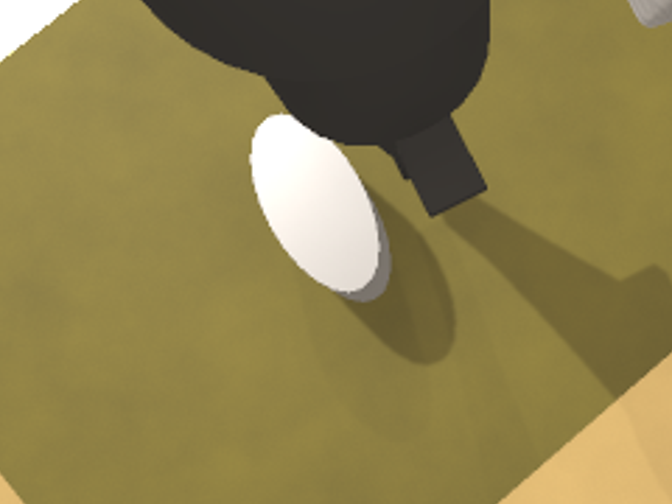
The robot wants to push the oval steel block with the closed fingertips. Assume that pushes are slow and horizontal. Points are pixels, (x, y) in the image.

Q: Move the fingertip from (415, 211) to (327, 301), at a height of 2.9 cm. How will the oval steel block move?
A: It slides, and turns clockwise by about 40° (seen from above).
